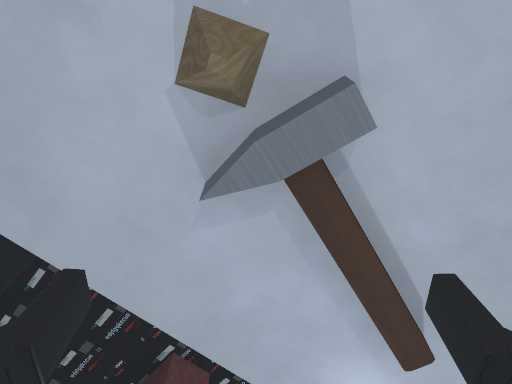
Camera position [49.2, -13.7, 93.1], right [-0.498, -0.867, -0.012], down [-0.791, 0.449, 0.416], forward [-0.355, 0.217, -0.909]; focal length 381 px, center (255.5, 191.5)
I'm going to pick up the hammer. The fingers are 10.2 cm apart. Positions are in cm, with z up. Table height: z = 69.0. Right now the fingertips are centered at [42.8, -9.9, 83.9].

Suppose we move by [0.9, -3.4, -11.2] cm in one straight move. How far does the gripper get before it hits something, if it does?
All the way

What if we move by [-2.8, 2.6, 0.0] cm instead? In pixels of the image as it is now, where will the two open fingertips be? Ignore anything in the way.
[82, 372] and [380, 377]

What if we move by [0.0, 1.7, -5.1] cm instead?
[106, 226] and [342, 229]

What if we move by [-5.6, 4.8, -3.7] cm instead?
[119, 360] and [337, 363]

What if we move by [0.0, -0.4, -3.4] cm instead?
[134, 225] and [403, 228]

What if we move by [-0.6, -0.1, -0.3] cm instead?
[108, 293] and [436, 297]

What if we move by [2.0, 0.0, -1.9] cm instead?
[72, 207] and [384, 210]

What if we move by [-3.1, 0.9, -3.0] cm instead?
[151, 300] and [402, 303]
